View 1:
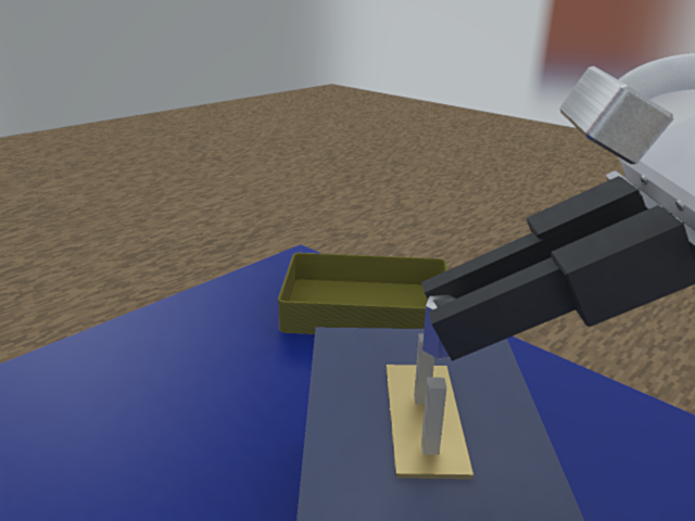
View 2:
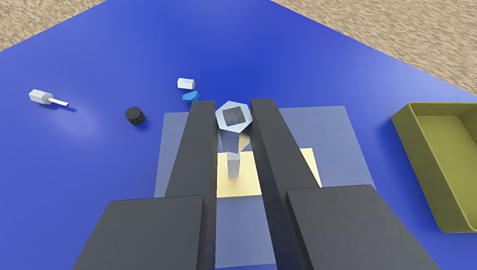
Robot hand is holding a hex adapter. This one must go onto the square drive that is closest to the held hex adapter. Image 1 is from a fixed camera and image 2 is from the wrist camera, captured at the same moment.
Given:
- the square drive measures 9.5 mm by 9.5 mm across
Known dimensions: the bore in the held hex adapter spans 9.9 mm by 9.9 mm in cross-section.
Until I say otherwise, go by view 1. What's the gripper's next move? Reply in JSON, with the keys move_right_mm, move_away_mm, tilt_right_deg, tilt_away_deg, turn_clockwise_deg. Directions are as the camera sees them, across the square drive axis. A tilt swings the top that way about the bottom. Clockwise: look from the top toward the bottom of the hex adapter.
{"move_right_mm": 0.1, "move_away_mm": 0.0, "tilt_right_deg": 0, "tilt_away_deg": 0, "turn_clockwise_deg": 13}
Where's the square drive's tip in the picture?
[436, 382]
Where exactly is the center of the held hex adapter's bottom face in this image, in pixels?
[440, 348]
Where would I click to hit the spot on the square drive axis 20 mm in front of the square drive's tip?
[440, 351]
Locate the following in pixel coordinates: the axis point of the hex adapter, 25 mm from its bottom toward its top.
[444, 306]
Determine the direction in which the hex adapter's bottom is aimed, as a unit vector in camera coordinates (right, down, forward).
[-0.02, 0.90, 0.44]
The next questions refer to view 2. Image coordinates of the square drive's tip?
[233, 153]
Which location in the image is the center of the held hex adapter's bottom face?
[233, 139]
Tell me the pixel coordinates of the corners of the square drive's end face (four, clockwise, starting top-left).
[226, 147], [239, 147], [240, 159], [227, 160]
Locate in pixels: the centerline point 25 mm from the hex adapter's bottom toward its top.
[233, 117]
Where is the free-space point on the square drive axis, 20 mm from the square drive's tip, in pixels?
[233, 141]
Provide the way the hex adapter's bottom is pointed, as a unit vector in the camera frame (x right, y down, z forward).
[-0.03, 0.46, 0.89]
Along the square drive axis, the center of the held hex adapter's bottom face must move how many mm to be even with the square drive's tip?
21.9 mm
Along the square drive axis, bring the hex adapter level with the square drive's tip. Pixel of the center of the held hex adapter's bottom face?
[233, 153]
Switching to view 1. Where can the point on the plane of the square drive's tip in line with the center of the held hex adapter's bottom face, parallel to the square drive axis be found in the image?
[436, 382]
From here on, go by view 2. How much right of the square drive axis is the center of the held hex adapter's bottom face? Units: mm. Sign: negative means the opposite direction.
0.0
